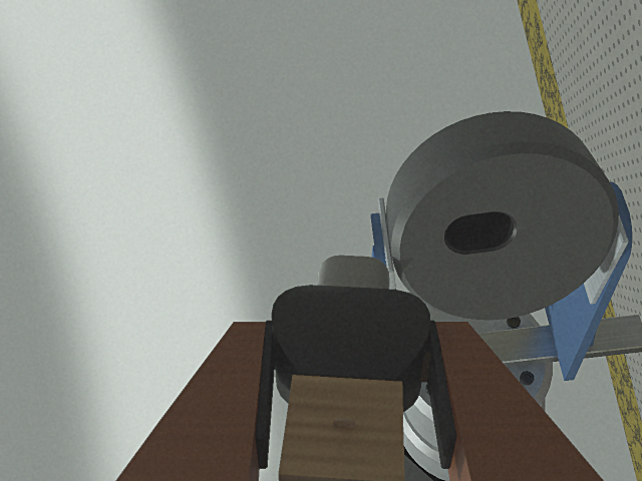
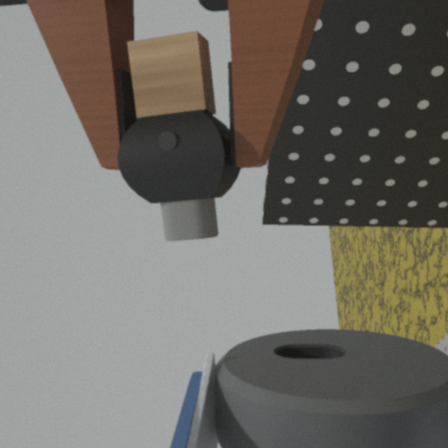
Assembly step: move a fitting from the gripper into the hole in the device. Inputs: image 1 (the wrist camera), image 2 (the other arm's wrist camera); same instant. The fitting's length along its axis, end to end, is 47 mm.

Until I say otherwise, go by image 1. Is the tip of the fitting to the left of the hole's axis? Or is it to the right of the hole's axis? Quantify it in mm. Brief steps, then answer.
Tip at (353, 271), hole at (480, 233)
Gap along the axis ≈ 24.5 mm
Pushed straight in, it lands at (348, 200)
Its miss has a component of 122.2 px left
Scale that way ≈ 4.44 px/mm
Offset = 122.2 / 4.44 = 27.5 mm
Final answer: Left, 27.5 mm
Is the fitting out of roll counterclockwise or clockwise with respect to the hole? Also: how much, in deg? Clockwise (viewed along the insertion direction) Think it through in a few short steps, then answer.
Across its tip, its midline runs from (320, 270) to (387, 273)
Matched to the hole, that would run from (321, 274) to (387, 269)
So it's rolled about 9° clockwise
Final answer: Clockwise, 9°
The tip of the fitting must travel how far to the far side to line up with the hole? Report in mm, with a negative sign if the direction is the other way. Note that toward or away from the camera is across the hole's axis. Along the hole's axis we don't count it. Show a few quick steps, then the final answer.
Image 1: tip at (353, 271), hole at (480, 233)
Image 2: tip at (191, 238), hole at (310, 351)
Let g be the gap along the axis, d the offset away from image 1's camera, and s the offset to the right in image 1
s ≈ -27.5 mm
In image 1 it looks -0.4 mm out along the axis: 0.64 g + 0.76 d + 0.11 s = -0.4
In image 2 it looks 27.2 mm out along the axis: 0.96 g - 0.28 d + 0.04 s = 27.2
Solving: g = 24.5 mm, d = -17.2 mm
Final answer: +17.2
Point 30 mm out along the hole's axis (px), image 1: (511, 325)
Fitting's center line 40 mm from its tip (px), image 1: (343, 453)
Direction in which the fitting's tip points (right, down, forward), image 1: [0.08, -0.62, 0.78]
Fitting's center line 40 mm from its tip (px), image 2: (172, 70)
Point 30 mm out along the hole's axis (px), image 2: (311, 218)
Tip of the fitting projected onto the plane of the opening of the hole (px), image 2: (194, 334)
